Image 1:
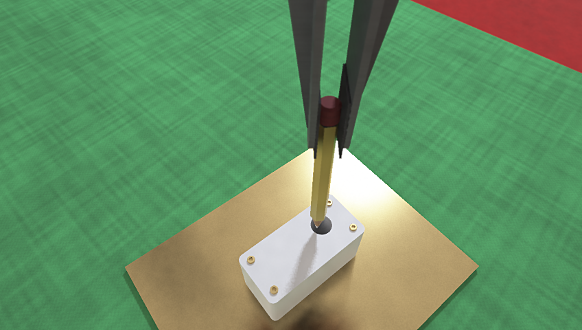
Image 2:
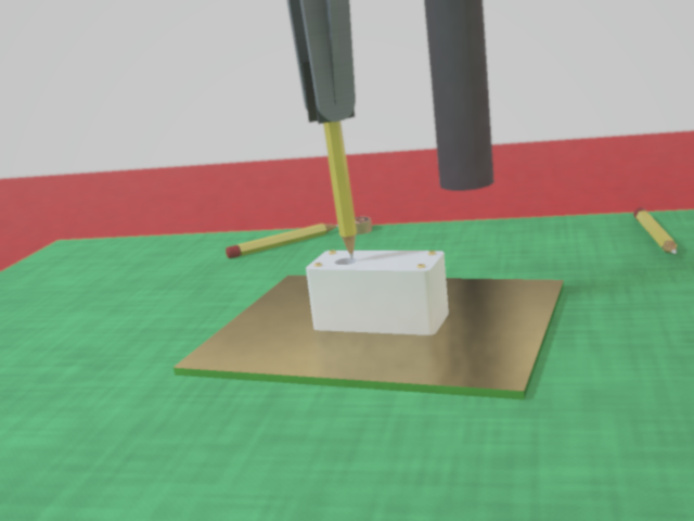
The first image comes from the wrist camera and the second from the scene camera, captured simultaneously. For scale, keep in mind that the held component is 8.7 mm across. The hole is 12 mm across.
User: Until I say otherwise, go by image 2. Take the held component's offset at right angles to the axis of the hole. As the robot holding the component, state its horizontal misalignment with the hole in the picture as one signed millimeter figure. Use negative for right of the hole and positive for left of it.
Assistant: -3.1 mm
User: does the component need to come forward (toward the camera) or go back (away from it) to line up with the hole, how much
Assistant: back, 1.2 mm
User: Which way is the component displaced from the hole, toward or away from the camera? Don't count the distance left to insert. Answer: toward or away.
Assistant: toward
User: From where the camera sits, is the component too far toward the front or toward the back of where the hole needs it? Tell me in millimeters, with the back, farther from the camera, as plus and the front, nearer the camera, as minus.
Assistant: -1.2 mm
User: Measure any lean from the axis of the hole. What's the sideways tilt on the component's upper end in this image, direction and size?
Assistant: Left, 2°
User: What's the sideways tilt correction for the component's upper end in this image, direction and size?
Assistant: Right, 2°
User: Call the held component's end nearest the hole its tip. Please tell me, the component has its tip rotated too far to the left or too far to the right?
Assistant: Too far to the right.
